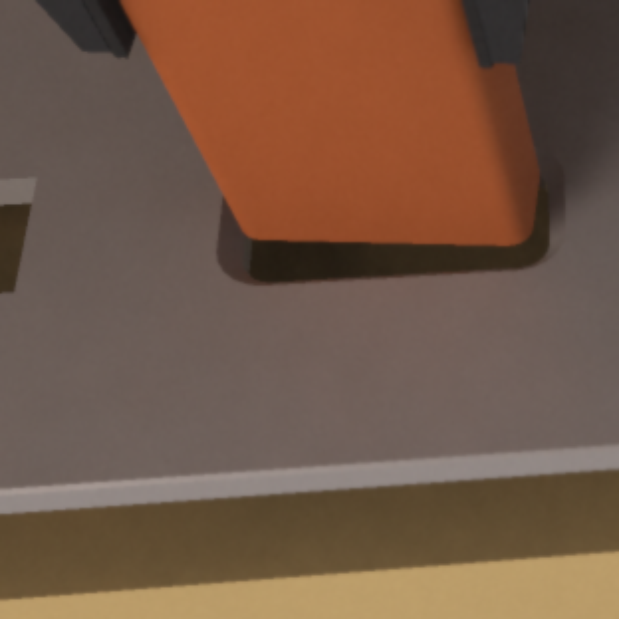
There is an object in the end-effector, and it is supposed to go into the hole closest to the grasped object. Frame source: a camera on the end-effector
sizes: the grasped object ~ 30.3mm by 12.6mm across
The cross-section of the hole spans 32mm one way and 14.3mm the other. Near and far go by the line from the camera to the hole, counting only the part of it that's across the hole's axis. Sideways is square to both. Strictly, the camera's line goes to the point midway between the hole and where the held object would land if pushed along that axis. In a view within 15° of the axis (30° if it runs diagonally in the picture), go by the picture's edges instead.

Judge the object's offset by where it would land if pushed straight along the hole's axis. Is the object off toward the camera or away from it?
away
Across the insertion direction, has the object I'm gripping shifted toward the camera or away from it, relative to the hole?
It has shifted away from the camera.
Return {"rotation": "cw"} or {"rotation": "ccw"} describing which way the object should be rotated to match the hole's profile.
{"rotation": "ccw"}
